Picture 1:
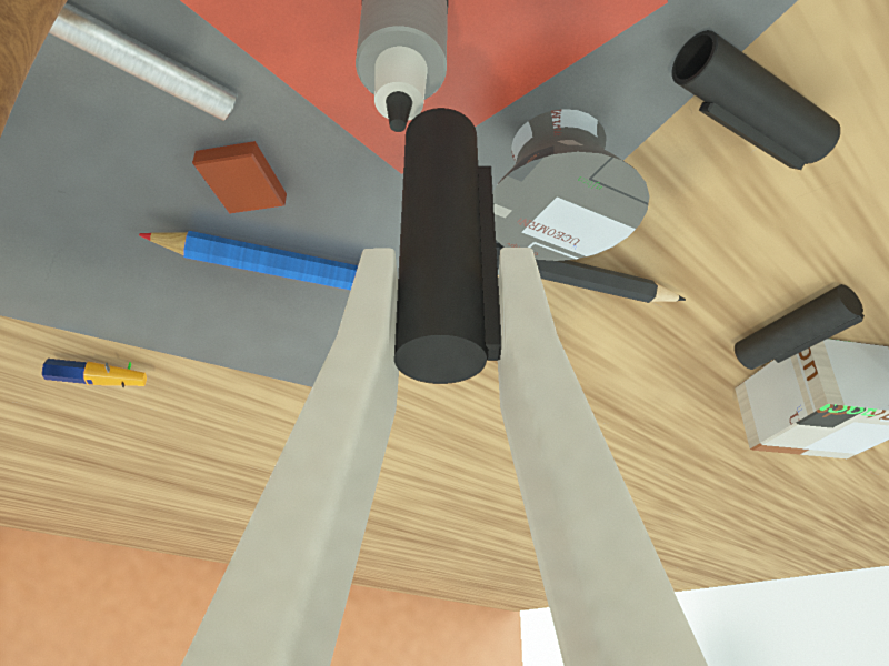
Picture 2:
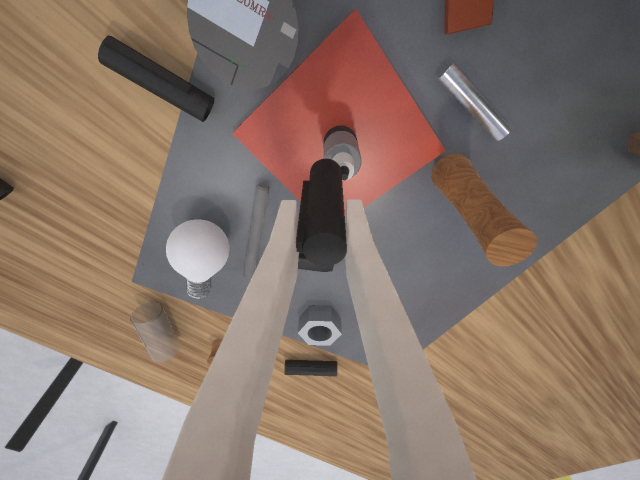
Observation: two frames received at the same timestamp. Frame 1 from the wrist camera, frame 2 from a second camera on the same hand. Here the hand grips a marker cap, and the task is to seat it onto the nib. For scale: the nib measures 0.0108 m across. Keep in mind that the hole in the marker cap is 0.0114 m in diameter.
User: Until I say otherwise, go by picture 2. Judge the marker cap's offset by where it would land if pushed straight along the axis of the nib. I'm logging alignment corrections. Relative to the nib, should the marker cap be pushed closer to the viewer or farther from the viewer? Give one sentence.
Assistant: It should be pushed farther from the viewer.
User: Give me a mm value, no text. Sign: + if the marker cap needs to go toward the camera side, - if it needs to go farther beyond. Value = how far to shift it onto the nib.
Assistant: -3
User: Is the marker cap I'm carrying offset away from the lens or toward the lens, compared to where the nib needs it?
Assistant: It's offset toward the lens.
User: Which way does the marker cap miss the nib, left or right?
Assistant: left
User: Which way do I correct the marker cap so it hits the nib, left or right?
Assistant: right
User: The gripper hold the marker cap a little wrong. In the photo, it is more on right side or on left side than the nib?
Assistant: Left side
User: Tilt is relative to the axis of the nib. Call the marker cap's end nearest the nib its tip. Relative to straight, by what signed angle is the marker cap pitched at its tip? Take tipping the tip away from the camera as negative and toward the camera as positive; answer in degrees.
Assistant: +4°
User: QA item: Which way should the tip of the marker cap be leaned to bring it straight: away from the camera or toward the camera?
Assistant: The tip should be leaned 4° away from the camera.
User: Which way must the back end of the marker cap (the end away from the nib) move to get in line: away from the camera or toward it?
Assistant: Toward it
